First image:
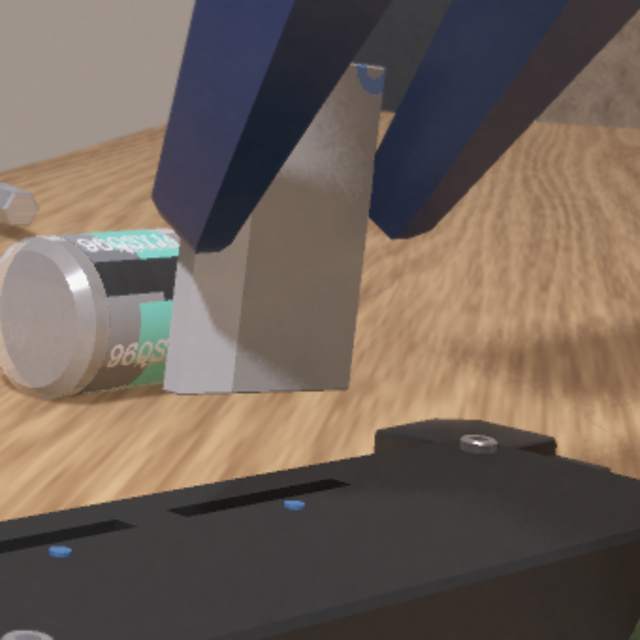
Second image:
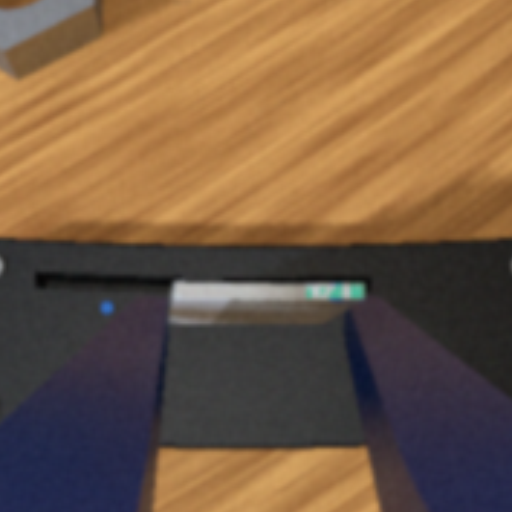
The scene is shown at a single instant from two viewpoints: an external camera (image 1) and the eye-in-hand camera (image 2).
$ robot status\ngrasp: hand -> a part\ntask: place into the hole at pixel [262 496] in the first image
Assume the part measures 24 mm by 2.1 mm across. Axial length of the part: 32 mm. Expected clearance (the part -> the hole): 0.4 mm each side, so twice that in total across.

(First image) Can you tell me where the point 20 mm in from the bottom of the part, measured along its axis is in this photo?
[282, 181]

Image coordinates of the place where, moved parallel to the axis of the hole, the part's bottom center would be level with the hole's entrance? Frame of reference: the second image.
[241, 325]

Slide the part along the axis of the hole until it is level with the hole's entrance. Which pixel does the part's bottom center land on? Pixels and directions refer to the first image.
[250, 526]

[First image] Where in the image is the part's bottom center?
[259, 391]

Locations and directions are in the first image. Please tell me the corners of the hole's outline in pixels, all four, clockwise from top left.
[164, 509], [330, 478], [352, 484], [186, 517]

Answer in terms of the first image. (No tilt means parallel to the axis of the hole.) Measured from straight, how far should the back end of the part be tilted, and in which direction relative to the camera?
3°, toward the camera

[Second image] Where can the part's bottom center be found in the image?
[243, 317]

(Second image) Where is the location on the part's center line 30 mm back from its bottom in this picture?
[268, 294]

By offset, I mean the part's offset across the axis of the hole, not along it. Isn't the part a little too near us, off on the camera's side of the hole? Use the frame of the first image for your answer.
Yes

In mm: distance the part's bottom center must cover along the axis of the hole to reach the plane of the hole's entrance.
13.1 mm

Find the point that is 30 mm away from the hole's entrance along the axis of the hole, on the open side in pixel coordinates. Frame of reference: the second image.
[313, 257]

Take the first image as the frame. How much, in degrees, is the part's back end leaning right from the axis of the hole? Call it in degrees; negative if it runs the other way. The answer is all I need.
+3

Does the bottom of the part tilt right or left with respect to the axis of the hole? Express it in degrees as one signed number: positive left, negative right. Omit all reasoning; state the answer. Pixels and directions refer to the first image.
+3

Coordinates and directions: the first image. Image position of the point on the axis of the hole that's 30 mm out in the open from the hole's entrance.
[280, 202]

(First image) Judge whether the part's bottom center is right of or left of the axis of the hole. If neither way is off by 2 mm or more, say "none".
none

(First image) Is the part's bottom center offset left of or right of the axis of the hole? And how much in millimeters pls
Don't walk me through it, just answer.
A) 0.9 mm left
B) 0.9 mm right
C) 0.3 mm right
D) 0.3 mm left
A

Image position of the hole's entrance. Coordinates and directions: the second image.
[297, 285]
